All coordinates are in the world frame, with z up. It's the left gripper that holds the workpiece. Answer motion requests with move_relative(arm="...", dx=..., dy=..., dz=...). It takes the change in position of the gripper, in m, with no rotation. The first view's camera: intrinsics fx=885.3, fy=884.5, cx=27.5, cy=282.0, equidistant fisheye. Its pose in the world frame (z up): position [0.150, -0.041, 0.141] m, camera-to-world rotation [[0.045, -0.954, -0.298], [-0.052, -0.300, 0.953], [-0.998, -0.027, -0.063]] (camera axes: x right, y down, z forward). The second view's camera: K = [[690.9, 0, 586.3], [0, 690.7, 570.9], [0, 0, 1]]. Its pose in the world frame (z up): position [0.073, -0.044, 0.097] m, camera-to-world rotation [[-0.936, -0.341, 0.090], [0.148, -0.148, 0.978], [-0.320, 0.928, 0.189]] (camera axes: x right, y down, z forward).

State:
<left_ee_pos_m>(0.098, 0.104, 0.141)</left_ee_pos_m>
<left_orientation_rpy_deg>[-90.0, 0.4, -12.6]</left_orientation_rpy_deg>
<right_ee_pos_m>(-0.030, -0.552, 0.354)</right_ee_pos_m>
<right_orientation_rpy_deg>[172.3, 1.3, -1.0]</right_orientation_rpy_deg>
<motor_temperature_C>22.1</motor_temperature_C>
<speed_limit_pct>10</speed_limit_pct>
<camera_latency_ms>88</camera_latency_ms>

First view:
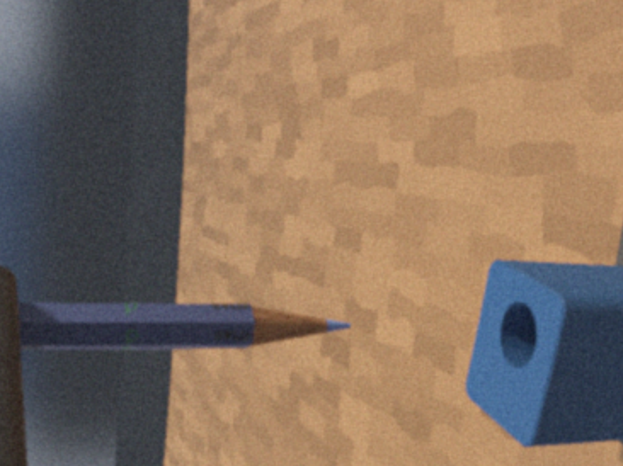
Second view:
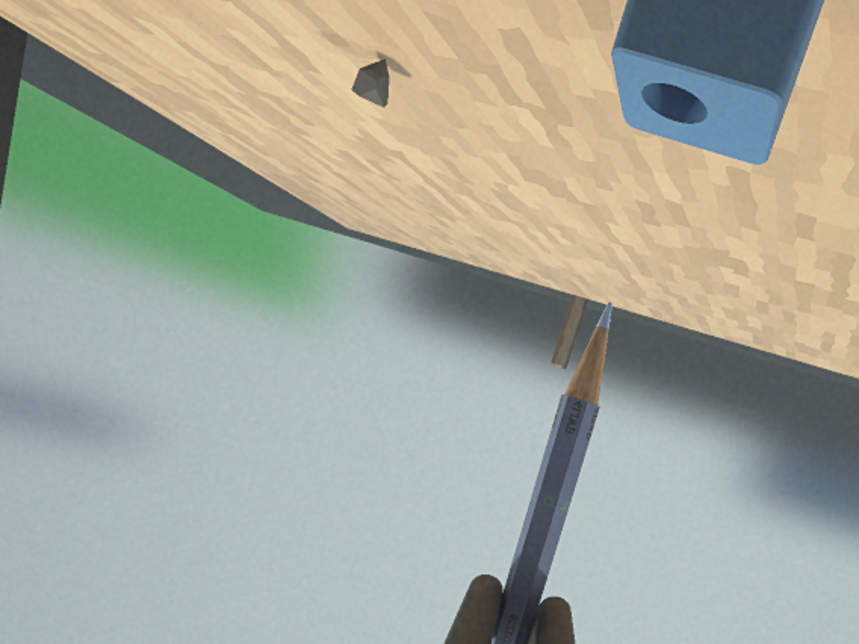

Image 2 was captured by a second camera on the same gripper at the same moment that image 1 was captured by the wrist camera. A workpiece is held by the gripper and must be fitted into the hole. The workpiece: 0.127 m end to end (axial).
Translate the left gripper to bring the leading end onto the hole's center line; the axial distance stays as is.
move_relative(arm="left", dx=0.000, dy=-0.003, dz=0.000)
